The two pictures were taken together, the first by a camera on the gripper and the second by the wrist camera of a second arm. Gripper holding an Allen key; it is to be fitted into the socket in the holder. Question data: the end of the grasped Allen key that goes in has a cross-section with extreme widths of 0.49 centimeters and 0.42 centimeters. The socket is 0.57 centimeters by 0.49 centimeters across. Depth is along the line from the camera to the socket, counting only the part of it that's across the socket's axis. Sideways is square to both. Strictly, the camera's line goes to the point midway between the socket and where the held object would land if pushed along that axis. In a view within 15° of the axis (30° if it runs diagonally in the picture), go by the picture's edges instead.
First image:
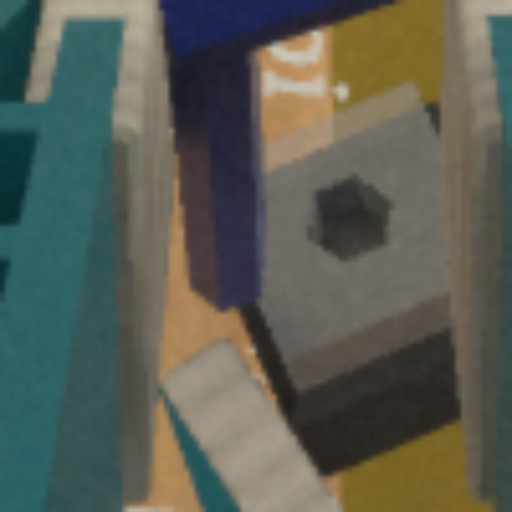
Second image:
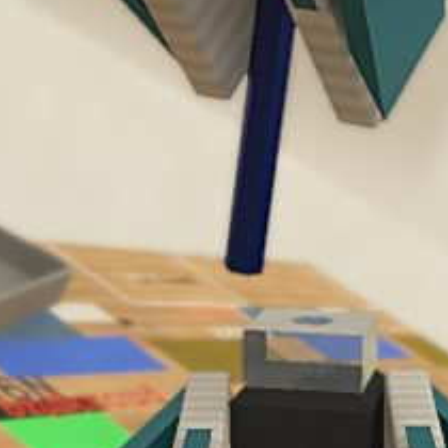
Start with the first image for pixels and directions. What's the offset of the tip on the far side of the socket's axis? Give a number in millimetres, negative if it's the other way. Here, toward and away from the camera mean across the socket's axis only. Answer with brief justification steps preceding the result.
The first image: tip at [228, 275], socket at [348, 218]
The second image: tip at [242, 272], socket at [312, 320]
Let g be the gap along the axis, d the offset away from the first image's camera, and s the offset to the right in the first image
s ≈ -8.0 mm
In the first image it looks -0.9 mm out along the axis: 0.33 g + 0.94 d + 0.06 s = -0.9
In the second image it looks 5.6 mm out along the axis: 0.98 g + 0.2 d - 0.04 s = 5.6
Solving: g = 5.9 mm, d = -2.5 mm
Answer: -2.5
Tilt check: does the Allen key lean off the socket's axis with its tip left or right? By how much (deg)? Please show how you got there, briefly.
Tip at [228, 275]
30 mm back along its center line: [213, 64]
If it were straight, that would be at [142, 95]
The difference has a component of 77.2 px right
At about 19.88 px/mm, that's 77.2 / 19.88 = 3.9 mm
Its rear end leans asin(3.9 / 30) = 7° that way, so its tip points left
Answer: 7° left
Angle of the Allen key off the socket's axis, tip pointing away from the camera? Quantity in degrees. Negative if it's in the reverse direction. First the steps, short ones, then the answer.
Tip at [228, 275]
30 mm back along its center line: [213, 64]
If it were straight, that would be at [142, 95]
The difference has a component of 3.9 px farther from the camera
At about 18.3 px/mm, that's 3.9 / 18.3 = 0.2 mm
Its rear end leans asin(0.2 / 30) = 0° that way
Answer: 0
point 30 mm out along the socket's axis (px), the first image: [286, 36]
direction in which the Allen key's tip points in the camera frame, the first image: [0.02, 0.48, 0.88]
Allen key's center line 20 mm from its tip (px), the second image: [265, 101]
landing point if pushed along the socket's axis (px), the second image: [242, 321]
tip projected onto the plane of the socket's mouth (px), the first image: [242, 305]
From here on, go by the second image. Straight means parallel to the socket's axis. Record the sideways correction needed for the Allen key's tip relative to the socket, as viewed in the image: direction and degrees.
Right, 7°
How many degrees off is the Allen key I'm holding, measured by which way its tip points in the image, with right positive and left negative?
-7°
